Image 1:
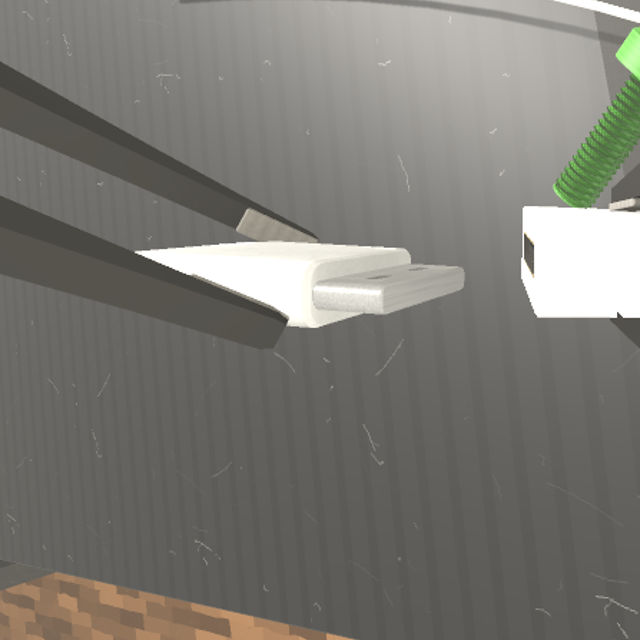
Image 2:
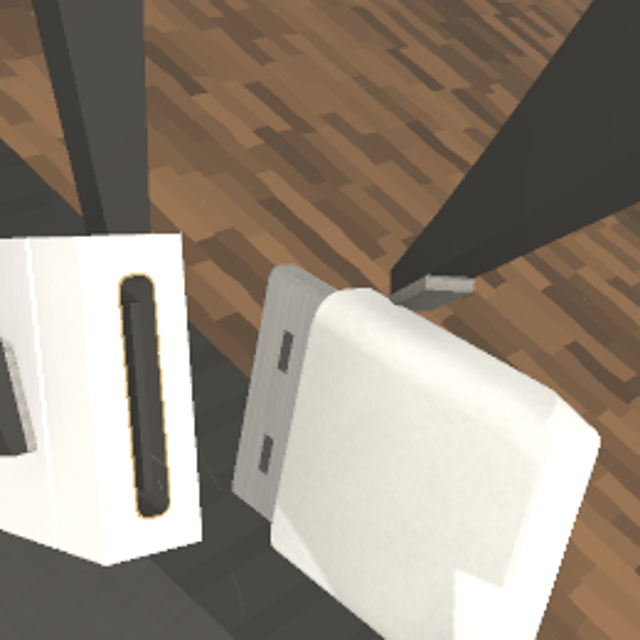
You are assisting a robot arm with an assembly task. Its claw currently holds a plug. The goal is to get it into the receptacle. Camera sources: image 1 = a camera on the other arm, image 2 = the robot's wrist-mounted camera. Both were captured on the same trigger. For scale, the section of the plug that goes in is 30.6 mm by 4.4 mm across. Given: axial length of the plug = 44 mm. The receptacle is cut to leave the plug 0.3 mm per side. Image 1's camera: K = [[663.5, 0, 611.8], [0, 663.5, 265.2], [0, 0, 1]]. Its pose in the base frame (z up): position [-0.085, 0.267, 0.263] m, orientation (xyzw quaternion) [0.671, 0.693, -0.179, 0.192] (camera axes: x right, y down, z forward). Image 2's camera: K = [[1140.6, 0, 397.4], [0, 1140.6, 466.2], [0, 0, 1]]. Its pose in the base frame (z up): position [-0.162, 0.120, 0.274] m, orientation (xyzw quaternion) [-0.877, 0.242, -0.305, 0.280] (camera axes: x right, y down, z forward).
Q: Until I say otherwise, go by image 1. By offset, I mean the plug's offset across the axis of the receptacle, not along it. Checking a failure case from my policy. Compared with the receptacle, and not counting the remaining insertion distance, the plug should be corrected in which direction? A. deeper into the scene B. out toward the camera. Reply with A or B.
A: A
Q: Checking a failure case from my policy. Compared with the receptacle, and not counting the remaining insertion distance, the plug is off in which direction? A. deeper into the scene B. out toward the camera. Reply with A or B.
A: B
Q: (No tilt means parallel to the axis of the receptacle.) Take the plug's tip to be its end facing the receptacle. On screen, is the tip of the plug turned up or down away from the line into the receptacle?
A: down
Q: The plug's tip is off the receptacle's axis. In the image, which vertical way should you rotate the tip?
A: Up
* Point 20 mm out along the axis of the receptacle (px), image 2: (241, 413)
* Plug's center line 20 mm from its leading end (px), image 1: (320, 280)
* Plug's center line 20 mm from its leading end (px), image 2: (372, 458)
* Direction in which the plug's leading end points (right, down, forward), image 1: [0.98, 0.06, -0.17]
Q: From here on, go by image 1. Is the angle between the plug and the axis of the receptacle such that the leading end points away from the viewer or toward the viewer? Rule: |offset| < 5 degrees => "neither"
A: Toward
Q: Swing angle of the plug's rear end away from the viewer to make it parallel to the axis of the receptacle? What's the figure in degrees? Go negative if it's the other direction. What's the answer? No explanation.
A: -20
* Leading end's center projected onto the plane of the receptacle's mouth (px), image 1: (528, 289)
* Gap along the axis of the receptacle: 16.5 mm
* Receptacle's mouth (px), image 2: (145, 398)
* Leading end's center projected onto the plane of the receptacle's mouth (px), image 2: (183, 373)
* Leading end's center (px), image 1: (428, 287)
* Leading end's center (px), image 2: (262, 383)
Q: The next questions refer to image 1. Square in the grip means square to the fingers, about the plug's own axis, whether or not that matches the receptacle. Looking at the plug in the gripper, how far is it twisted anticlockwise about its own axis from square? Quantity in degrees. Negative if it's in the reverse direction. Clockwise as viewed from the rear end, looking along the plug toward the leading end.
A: +13
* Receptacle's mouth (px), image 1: (528, 252)
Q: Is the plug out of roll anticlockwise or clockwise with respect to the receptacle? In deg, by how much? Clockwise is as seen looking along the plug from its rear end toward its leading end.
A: 0 degrees
